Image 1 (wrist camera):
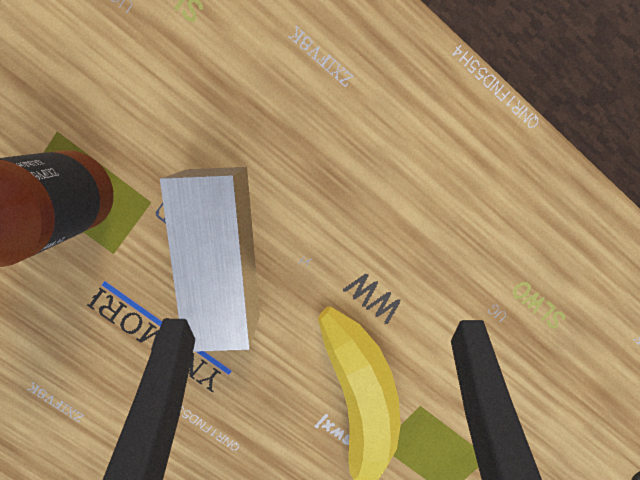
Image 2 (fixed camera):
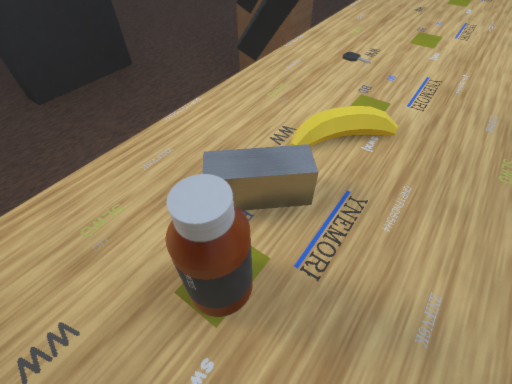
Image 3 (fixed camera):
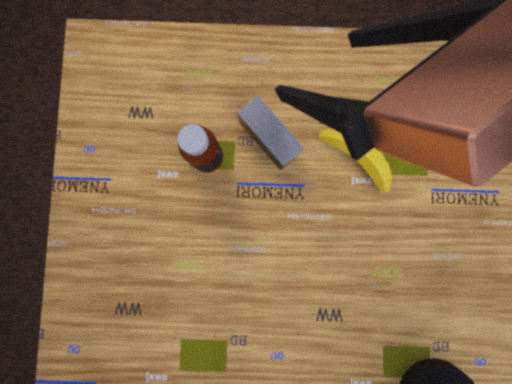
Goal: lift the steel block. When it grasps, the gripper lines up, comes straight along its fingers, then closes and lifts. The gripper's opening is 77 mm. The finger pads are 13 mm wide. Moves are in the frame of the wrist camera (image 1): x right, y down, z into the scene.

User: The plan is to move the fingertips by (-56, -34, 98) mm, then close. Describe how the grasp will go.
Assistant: It's held firmly, and lifts cleanly.
